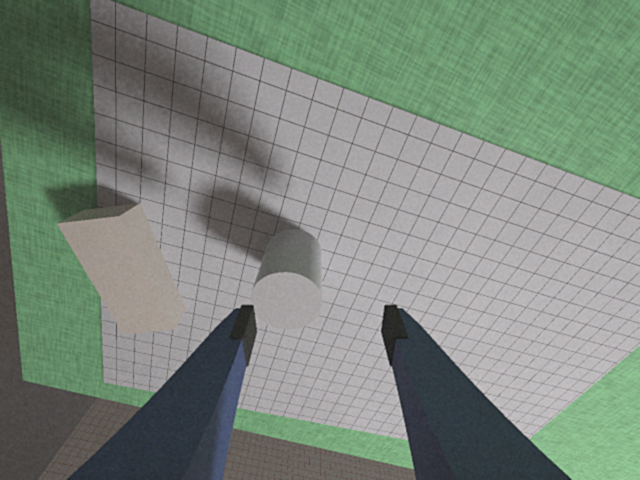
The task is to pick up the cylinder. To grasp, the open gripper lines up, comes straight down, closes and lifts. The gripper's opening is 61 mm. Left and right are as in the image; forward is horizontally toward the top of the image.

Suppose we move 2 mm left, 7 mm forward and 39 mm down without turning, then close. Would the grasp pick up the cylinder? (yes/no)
no

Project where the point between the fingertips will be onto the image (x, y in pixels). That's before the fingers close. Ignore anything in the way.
[315, 263]

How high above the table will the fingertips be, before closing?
39 mm
